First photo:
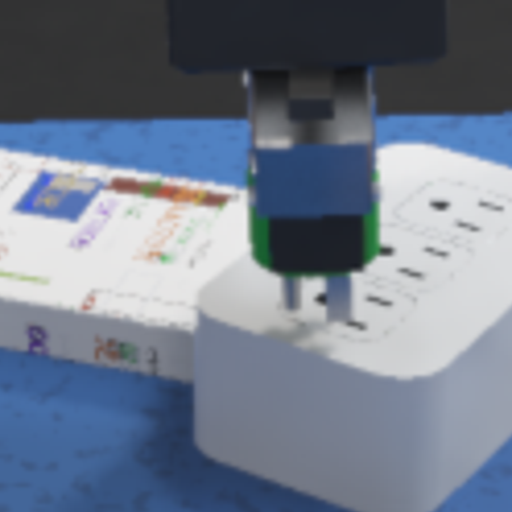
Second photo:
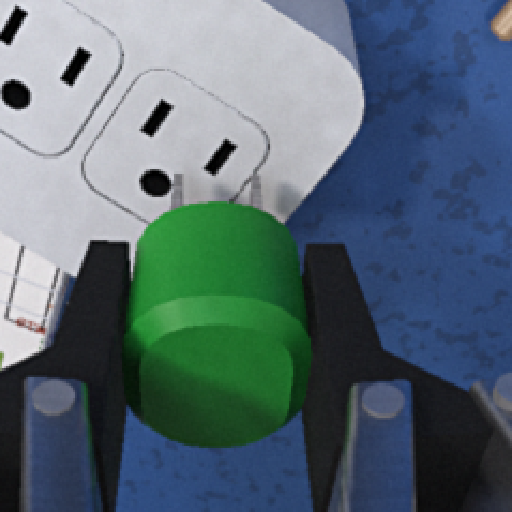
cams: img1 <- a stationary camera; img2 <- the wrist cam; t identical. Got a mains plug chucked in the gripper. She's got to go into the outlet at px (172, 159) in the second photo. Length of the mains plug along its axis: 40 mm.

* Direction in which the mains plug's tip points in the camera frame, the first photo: [0.10, 0.82, 0.56]
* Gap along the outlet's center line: 4 mm
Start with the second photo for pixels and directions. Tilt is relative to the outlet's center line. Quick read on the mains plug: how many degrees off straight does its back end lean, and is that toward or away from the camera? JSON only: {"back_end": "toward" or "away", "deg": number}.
{"back_end": "away", "deg": 3}
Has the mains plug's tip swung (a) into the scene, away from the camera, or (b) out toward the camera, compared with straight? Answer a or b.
b
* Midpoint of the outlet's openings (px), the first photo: [347, 306]
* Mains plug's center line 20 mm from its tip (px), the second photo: [215, 291]
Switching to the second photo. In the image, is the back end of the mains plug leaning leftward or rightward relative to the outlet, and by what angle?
Rightward, 7°
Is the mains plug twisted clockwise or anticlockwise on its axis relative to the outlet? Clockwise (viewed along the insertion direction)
Anticlockwise
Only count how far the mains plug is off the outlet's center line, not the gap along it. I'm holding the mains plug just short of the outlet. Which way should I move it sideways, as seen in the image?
Left.
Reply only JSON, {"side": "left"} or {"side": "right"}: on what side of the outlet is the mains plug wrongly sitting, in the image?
{"side": "right"}
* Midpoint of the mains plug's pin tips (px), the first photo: [317, 306]
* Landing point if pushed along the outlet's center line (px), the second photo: [218, 199]
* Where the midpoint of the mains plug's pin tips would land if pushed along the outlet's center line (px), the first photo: [316, 322]
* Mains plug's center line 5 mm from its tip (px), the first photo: [316, 289]
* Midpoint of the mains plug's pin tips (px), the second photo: [215, 213]
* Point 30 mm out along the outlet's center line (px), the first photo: [351, 195]
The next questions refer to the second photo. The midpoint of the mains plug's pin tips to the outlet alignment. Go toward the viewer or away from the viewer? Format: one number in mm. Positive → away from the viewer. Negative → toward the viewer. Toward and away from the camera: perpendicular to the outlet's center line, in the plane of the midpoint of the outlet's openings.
-6
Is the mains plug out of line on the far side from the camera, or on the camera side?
On the far side from the camera, 6 mm.
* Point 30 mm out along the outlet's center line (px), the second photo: [139, 260]
